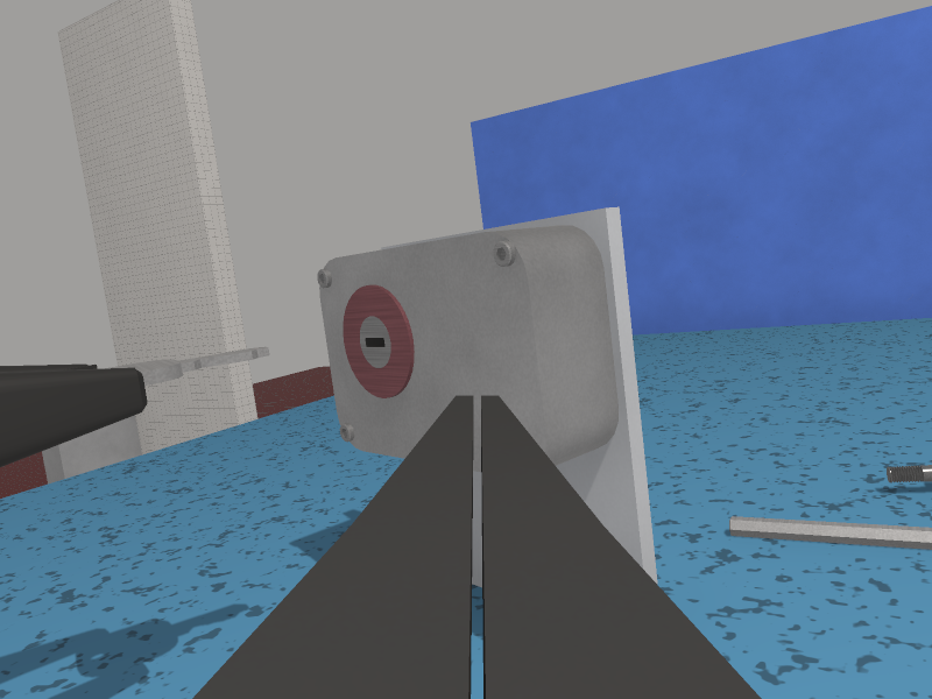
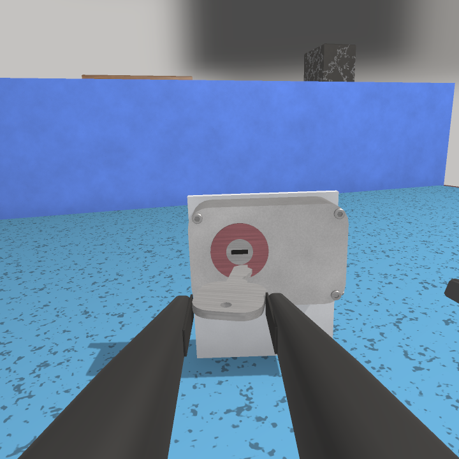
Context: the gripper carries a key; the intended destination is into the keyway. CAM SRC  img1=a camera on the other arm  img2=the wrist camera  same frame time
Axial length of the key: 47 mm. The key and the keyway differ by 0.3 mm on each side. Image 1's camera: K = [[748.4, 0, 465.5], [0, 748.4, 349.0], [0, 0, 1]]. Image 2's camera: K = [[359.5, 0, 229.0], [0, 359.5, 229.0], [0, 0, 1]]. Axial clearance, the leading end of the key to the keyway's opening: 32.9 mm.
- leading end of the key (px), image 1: (267, 351)
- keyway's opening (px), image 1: (375, 342)
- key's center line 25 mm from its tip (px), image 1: (161, 369)
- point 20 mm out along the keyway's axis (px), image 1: (312, 354)
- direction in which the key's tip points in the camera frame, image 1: [0.86, -0.17, 0.49]
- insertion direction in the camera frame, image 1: [0.74, -0.17, 0.66]
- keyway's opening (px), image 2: (239, 252)
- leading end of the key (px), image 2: (244, 267)
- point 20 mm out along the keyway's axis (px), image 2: (241, 264)
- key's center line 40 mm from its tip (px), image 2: (227, 306)
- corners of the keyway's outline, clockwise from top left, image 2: (231, 250), (247, 249), (248, 254), (231, 254)
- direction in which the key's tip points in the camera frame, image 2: [0.20, -0.25, 0.95]
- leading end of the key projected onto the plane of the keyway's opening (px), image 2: (241, 246)
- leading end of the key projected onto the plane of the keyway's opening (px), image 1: (375, 331)
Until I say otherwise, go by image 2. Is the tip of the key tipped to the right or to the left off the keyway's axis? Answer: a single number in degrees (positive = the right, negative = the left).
+11.9
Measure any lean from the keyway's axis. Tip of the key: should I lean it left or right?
Left.
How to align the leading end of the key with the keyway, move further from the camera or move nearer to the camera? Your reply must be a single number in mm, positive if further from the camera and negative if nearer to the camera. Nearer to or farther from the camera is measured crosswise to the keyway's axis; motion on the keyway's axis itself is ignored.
+3
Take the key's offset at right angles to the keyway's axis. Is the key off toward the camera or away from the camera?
toward the camera
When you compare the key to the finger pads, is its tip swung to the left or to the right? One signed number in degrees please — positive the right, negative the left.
+11.9
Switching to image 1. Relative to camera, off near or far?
Near
